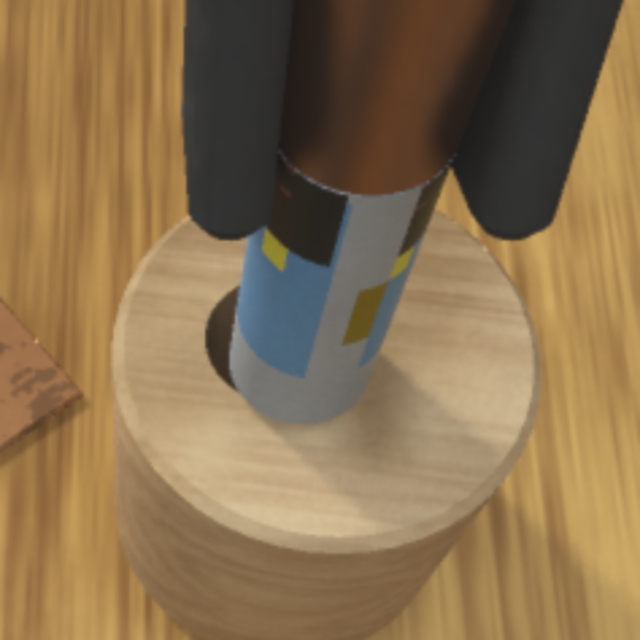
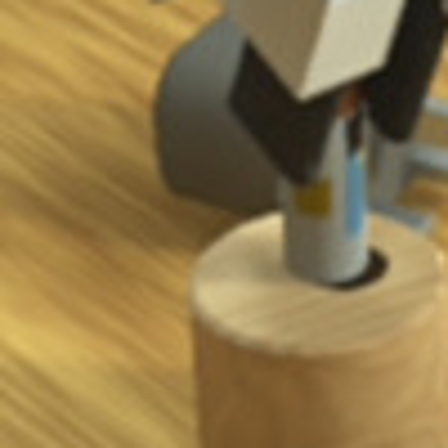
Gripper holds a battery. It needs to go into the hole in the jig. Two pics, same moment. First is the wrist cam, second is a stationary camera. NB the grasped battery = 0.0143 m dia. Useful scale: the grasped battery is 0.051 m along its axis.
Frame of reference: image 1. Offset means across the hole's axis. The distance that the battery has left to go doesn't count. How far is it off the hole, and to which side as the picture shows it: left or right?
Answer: 2.8 mm to the right

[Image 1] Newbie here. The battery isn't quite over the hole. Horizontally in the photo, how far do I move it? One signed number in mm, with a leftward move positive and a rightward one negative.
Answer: +2.8 mm

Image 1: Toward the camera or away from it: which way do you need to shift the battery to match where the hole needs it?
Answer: Away

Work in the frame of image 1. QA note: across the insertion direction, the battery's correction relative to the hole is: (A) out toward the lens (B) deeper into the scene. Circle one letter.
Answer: B
